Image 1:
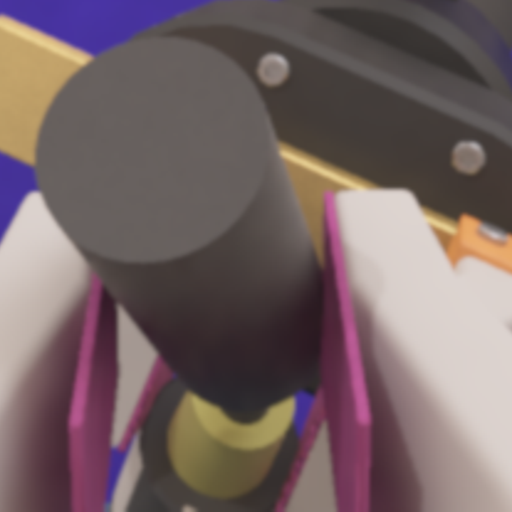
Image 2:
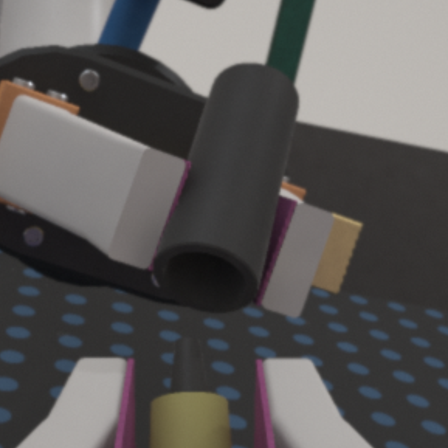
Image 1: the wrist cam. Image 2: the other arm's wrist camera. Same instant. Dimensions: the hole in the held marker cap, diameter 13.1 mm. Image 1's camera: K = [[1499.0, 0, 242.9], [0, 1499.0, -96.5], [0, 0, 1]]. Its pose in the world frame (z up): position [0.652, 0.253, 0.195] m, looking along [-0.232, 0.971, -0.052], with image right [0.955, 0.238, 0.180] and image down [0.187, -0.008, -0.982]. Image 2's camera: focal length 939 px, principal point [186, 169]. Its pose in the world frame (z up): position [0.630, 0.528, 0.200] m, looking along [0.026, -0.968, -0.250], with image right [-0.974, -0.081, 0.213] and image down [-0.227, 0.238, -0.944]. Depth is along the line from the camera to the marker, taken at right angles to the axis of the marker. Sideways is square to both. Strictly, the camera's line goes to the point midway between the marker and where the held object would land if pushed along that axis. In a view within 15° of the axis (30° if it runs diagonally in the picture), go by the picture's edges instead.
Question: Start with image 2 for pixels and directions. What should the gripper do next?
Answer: Swing the held marker cap's back end 14.4° to the left and 15.6° toward the viewer, pivoting on its leading end. Move the held marker cap 2.9 mm to the left and 1.8 mm toward the viewer. Then guide it straight on.
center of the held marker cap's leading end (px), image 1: [247, 321]
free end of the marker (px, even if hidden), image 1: [261, 362]
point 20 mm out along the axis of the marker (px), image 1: [304, 277]
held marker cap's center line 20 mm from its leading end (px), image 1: [211, 255]
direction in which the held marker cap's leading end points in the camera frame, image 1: [0.15, 0.51, 0.84]
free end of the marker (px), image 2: [187, 341]
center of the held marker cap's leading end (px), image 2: [204, 280]
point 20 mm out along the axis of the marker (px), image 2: [183, 220]
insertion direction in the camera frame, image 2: [0.03, 0.86, -0.50]
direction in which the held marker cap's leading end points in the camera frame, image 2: [-0.23, 0.68, -0.69]
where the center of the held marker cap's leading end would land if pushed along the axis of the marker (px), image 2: [207, 344]
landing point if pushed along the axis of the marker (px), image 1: [227, 364]
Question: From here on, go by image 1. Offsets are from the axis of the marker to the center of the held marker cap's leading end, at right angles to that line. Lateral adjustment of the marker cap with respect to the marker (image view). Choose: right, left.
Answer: Right
